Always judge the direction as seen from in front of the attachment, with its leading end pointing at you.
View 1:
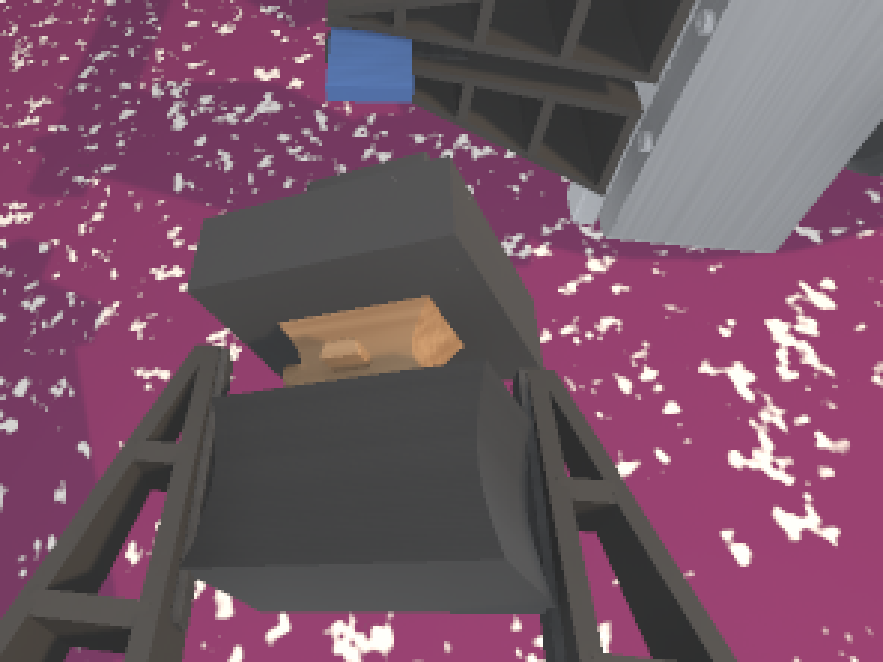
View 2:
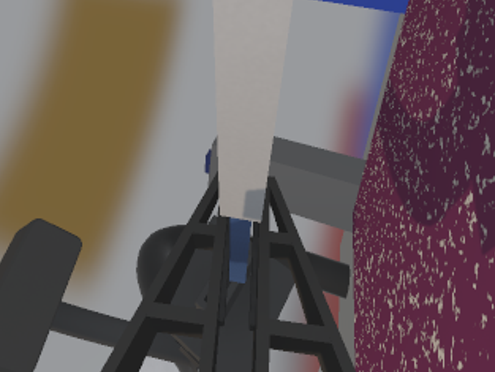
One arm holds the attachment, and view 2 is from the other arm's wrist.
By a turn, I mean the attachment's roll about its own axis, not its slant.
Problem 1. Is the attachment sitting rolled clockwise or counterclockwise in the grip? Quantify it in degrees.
Clockwise, 25 deg
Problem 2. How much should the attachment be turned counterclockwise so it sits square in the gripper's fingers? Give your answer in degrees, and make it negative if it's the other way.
+25
